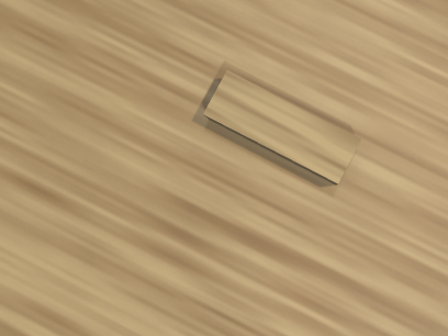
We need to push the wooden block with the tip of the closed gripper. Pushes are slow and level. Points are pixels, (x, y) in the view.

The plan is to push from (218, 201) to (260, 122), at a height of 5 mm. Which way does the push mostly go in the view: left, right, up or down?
up

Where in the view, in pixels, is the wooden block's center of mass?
(282, 128)

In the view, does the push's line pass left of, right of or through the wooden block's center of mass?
Left of it

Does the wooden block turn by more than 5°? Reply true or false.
true
